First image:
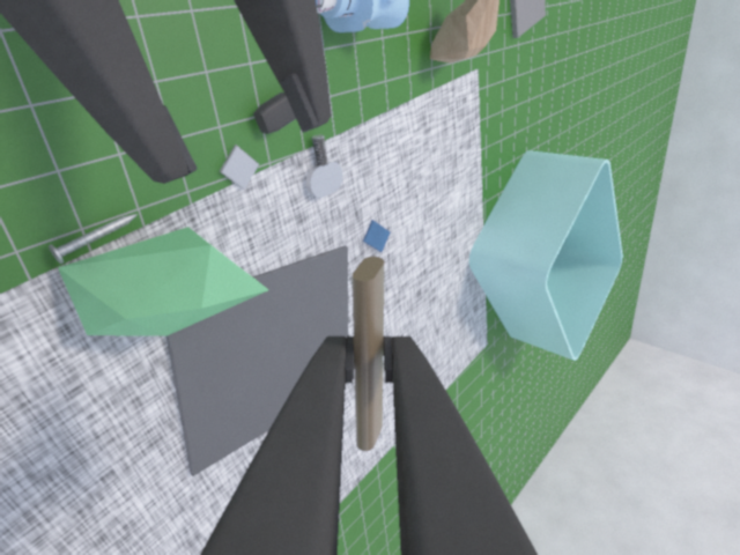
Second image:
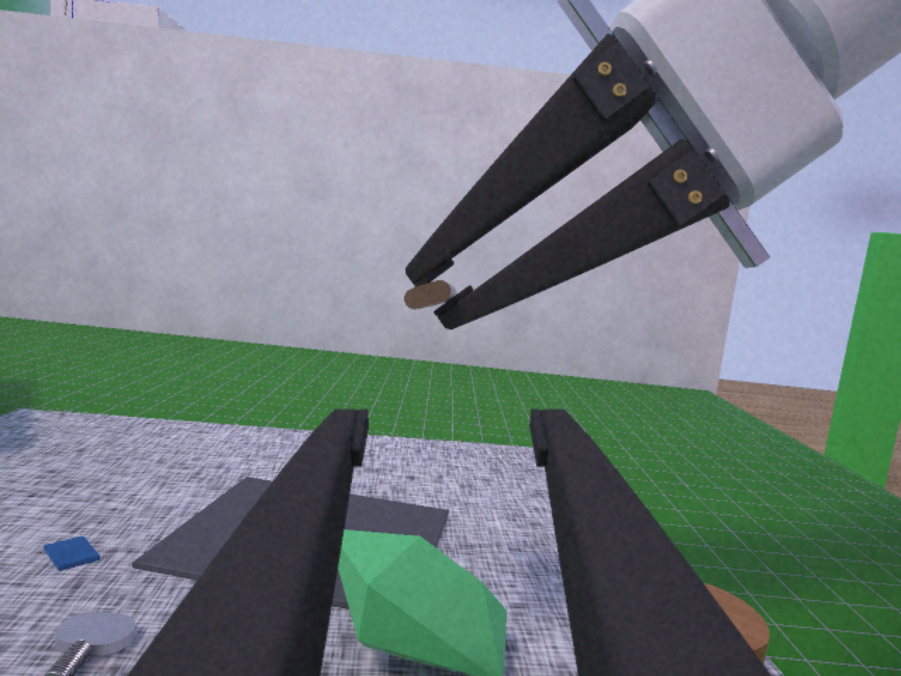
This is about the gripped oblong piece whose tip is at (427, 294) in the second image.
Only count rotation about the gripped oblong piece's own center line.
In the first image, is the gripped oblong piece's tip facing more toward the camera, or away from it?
Toward

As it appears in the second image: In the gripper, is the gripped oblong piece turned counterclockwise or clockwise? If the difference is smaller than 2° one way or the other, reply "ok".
Clockwise

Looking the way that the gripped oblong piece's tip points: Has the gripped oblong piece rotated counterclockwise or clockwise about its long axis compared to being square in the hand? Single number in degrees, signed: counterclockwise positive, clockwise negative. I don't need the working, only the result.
19
